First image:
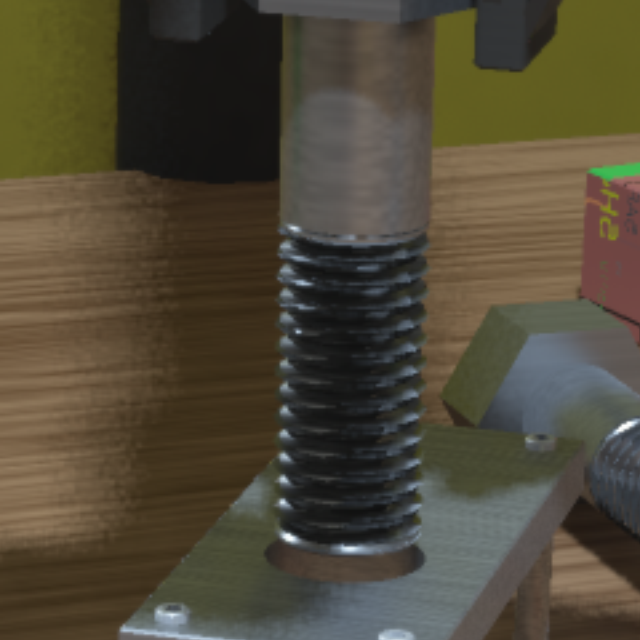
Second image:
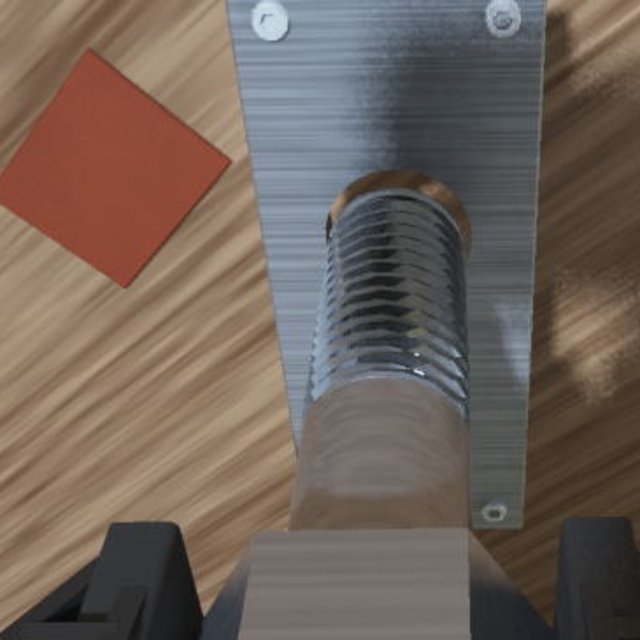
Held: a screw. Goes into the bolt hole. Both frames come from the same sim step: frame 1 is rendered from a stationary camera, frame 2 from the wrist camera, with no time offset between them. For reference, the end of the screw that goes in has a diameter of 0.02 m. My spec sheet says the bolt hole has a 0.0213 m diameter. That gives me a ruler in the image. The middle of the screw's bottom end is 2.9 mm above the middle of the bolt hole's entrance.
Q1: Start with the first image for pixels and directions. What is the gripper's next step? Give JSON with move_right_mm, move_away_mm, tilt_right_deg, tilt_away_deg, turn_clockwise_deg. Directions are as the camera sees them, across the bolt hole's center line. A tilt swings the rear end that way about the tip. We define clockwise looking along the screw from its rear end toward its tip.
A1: {"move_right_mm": -0.2, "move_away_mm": 0.2, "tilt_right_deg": 1, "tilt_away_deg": 0, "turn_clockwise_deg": 0}
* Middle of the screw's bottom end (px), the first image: (346, 535)
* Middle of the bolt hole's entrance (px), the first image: (345, 555)
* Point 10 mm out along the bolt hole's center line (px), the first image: (347, 483)
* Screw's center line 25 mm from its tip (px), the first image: (351, 352)
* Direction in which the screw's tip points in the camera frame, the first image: [-0.03, 0.93, 0.36]
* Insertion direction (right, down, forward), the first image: [-0.04, 0.93, 0.36]
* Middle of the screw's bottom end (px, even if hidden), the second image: (396, 247)
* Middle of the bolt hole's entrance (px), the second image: (398, 238)
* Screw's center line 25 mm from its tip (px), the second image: (390, 351)
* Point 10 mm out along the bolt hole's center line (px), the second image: (396, 275)
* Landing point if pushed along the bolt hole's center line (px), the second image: (397, 237)
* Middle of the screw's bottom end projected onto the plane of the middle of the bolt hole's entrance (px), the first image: (346, 556)
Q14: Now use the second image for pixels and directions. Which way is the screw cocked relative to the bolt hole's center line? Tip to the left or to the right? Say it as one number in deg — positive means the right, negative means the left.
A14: -1
